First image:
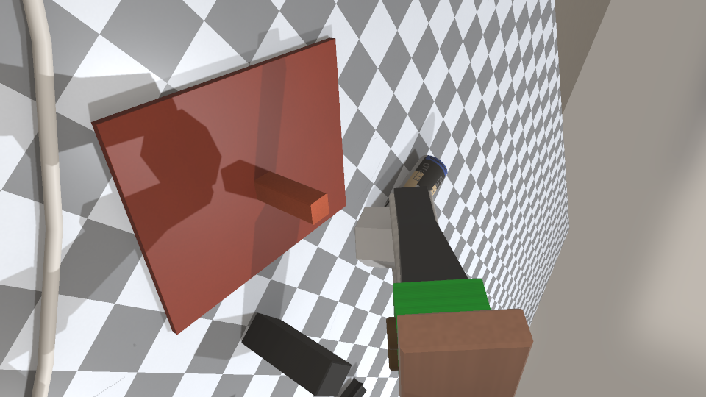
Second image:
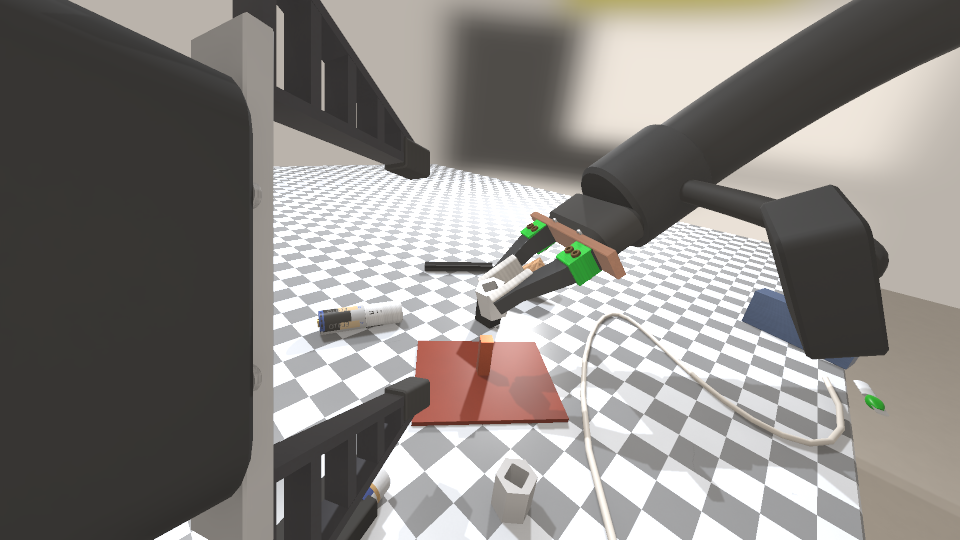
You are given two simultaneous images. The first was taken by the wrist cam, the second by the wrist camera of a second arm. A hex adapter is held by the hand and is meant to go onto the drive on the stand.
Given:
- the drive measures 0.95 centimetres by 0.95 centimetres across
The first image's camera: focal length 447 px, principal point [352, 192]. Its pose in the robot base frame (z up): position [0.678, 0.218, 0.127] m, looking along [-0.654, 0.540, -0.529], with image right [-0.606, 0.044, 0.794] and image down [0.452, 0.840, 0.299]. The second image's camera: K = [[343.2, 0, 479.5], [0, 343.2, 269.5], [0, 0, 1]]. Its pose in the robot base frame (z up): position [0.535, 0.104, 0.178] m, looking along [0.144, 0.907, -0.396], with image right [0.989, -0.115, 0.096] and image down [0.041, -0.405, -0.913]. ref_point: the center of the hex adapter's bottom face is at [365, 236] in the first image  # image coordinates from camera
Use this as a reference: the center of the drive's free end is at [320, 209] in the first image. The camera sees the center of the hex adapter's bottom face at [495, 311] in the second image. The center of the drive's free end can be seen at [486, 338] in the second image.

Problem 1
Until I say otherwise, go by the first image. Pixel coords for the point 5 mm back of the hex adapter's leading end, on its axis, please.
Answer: [379, 237]
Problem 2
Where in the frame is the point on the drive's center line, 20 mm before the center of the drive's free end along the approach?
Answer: [363, 227]
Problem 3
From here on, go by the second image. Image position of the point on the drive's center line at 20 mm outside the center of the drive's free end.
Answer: [489, 315]
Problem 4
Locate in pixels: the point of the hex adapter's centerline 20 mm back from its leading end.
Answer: [490, 289]
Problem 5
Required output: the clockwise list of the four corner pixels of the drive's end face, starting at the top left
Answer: [479, 334], [492, 335], [493, 342], [481, 342]
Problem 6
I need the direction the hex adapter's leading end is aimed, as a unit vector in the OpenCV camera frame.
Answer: [0.18, 0.81, 0.56]
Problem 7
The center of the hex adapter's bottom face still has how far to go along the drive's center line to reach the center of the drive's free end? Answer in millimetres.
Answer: 24 mm
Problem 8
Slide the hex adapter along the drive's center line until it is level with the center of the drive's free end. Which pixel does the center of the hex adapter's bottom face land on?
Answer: [491, 338]
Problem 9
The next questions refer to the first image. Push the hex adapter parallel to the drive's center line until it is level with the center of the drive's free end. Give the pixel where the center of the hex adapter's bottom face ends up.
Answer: [313, 214]
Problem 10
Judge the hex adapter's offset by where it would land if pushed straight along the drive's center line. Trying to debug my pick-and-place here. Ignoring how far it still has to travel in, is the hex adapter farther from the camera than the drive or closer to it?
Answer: Closer
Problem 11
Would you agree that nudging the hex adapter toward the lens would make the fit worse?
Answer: Yes
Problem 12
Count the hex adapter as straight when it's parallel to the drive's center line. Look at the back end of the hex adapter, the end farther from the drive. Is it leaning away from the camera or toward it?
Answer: Away
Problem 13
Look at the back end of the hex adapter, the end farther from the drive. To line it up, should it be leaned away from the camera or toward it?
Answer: Toward it
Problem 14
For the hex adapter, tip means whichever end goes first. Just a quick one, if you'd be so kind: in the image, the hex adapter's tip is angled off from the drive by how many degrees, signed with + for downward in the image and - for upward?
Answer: +18.3°
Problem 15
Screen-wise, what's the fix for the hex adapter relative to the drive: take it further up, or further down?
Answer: Take it further up on the screen.
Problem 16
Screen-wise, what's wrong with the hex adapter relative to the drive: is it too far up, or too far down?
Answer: It's too far down on the screen.
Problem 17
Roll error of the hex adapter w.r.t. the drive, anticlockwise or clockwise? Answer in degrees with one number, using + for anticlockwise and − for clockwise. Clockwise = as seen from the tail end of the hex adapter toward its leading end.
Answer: 8.1
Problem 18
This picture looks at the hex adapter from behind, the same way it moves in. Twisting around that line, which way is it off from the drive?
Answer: Counterclockwise.
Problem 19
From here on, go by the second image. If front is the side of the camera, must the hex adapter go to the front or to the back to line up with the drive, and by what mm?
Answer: To the front, 1 mm.
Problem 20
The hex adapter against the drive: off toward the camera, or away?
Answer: away
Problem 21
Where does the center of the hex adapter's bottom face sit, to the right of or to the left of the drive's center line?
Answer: Right
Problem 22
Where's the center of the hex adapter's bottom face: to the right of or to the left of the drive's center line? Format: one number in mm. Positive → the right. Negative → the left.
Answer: 4
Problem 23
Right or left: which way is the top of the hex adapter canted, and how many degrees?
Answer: Left, 14.4 degrees
